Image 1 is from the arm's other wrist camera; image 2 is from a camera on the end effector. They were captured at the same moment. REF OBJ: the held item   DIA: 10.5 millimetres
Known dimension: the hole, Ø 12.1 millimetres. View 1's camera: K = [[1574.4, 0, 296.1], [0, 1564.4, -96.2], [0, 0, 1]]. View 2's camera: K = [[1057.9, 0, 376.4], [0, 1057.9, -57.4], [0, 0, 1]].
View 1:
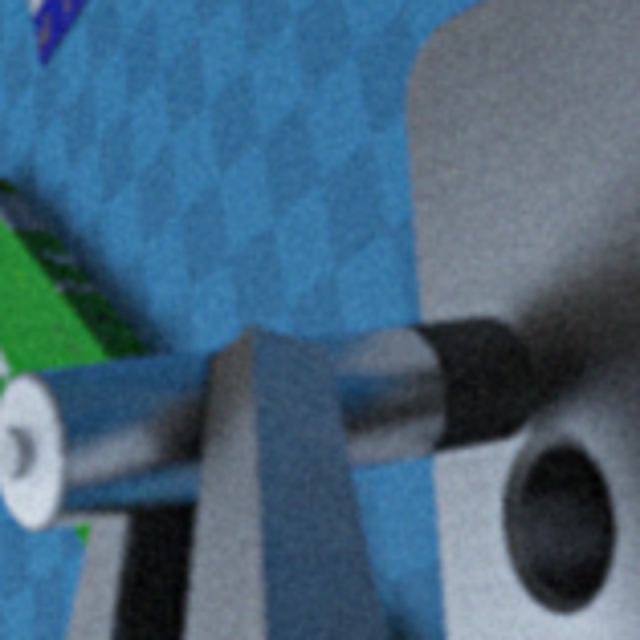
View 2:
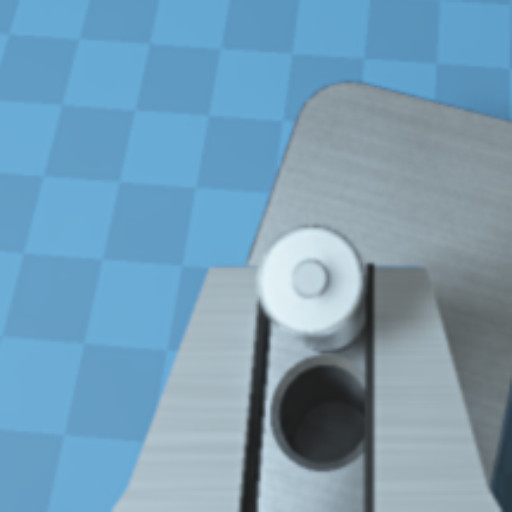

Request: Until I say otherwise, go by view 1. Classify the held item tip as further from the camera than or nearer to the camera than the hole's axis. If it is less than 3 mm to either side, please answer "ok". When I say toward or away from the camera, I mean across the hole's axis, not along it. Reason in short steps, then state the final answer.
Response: Tip at (494, 377), hole at (556, 521)
Gap along the axis ≈ 2.7 mm
Pushed straight in, it lands at (519, 378)
Its miss has a component of 32.6 px further from the camera
Scale that way ≈ 7.76 px/mm
Offset = 32.6 / 7.76 = 4.2 mm
So: Further

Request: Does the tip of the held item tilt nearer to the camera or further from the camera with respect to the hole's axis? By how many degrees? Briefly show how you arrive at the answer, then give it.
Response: If it were straight, the held item would be seen about 52° from end-on
It's seen about 47° from end-on
Its rear end leans 52 - 47 = 5° nearer to the camera, so its tip points further from the camera
So: Further, 5°

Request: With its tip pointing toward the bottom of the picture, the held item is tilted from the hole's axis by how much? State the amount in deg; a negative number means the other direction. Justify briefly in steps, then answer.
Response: Tip at (494, 377)
30 mm back along its center line: (197, 424)
If it were straight, that would be at (181, 363)
The difference has a component of 61.3 px toward the bottom of the picture
At about 13.95 px/mm, that's 61.3 / 13.95 = 4.4 mm
Its rear end leans asin(4.4 / 30) = 8° that way, so its tip points toward the top of the picture
So: -8

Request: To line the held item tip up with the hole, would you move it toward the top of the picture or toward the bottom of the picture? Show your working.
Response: Tip at (494, 377), hole at (556, 521)
Gap along the axis ≈ 2.7 mm
Pushed straight in, it lands at (519, 378)
Its miss has a component of 142.1 px toward the top of the picture
Scale that way ≈ 12.6 px/mm
Offset = 142.1 / 12.6 = 11.3 mm
So: Down

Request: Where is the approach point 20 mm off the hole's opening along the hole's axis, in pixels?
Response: (351, 523)

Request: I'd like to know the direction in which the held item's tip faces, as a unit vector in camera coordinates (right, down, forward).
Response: [0.80, 0.06, 0.59]

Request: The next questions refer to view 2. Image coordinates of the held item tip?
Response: (329, 312)

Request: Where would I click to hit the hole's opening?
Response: (324, 411)

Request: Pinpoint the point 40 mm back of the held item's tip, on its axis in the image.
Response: (312, 283)

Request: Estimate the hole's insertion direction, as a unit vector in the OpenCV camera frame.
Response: [0.01, 0.54, 0.84]

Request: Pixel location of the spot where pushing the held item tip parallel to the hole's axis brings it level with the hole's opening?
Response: (330, 317)

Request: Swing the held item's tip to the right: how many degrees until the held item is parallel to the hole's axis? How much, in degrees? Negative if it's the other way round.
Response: 1
